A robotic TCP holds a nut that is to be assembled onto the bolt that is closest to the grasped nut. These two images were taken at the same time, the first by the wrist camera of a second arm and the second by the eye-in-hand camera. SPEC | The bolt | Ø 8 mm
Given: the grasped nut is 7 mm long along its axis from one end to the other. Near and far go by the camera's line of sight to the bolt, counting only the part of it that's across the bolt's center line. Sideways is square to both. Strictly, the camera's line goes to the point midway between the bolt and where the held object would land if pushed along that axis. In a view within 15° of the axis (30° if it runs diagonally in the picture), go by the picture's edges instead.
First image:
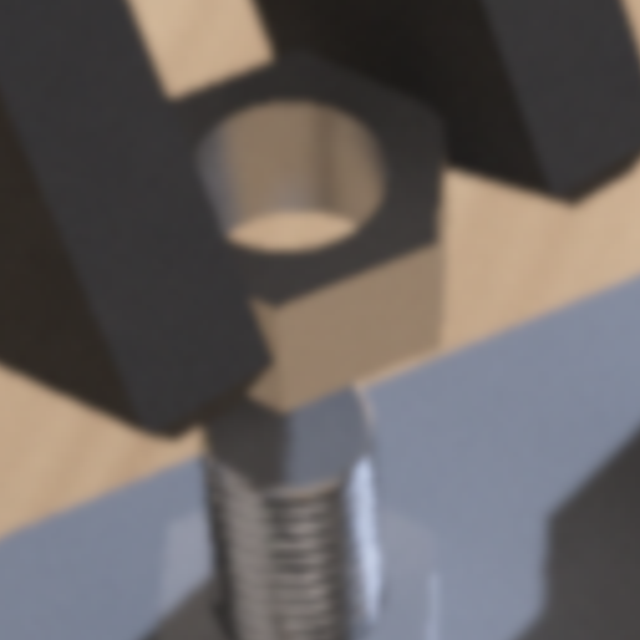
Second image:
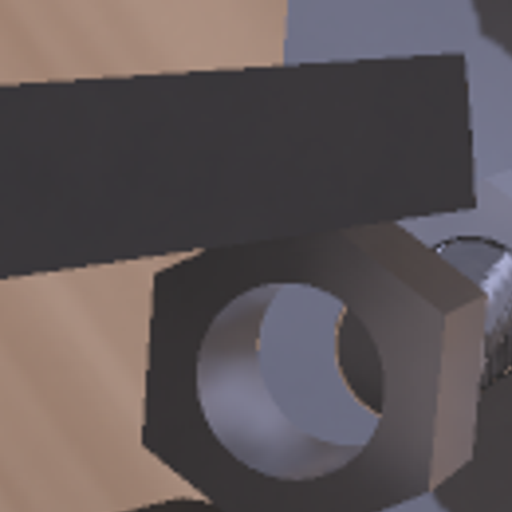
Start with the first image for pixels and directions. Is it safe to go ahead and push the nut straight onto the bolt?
Not yet. Shift the nut 0.7 mm left and 1.0 mm closer to the camera. Then push it straight on.
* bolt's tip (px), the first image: (287, 423)
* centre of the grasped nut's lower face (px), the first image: (296, 283)
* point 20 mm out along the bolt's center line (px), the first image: (269, 119)
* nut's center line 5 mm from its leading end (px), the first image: (290, 204)
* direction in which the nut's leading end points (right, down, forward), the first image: [-0.01, 0.63, 0.78]
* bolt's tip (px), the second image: (407, 348)
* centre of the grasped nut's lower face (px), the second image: (344, 354)
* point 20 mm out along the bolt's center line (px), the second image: (268, 432)
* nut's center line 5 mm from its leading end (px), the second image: (305, 374)
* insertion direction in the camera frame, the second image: [0.22, -0.10, 0.97]
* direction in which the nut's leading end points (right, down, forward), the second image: [0.25, -0.11, 0.96]
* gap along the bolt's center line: 8.5 mm
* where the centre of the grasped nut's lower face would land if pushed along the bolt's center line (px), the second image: (397, 325)
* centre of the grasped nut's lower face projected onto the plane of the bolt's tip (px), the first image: (302, 405)
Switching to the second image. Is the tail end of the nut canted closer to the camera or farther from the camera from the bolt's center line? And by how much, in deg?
farther, 2 degrees
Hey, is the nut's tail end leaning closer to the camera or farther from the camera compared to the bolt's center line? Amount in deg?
farther, 2 degrees
